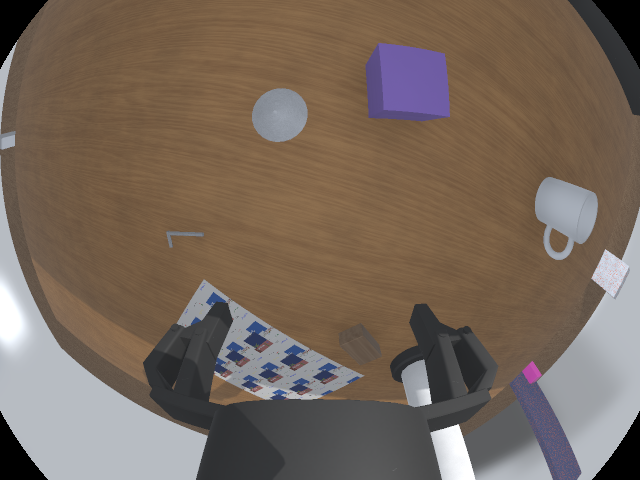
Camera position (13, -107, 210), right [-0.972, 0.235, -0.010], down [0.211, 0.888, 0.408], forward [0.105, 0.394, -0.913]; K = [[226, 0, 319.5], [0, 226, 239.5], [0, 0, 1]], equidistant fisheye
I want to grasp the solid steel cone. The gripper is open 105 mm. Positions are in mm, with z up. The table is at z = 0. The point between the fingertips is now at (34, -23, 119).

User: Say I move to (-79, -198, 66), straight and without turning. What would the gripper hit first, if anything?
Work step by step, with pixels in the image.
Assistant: Path of the gripper's tip: (321, 317) to (421, 10)
Height above the table: 119 mm to 66 mm
Nothing is in the way.
Answer: Nothing

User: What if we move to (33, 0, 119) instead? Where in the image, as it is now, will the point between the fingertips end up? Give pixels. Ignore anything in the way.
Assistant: (331, 342)

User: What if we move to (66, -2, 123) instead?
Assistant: (279, 350)

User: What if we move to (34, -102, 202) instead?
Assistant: (96, 310)

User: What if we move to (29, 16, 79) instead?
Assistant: (339, 315)

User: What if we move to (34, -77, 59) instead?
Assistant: (303, 196)

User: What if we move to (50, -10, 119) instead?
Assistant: (301, 335)

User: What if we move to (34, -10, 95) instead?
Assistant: (325, 305)

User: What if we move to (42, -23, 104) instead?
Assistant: (309, 302)
